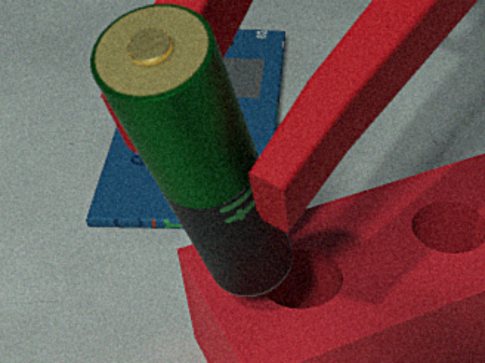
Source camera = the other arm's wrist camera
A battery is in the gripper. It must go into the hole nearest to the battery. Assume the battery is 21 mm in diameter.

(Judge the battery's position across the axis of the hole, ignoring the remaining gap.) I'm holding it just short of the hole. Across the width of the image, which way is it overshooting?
To the left.
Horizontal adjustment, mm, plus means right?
12 mm
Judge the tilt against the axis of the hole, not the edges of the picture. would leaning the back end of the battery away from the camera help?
yes
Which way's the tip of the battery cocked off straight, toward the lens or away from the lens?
Away
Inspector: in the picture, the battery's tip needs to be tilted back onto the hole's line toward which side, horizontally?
Left
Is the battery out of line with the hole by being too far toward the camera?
Yes
